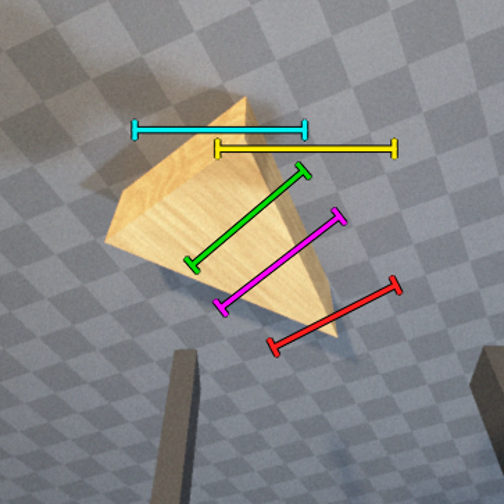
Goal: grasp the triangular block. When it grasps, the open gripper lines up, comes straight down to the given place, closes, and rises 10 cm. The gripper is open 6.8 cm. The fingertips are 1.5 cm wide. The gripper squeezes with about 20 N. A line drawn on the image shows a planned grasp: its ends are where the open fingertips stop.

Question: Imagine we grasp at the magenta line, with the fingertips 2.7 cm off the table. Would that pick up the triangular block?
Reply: Yes.
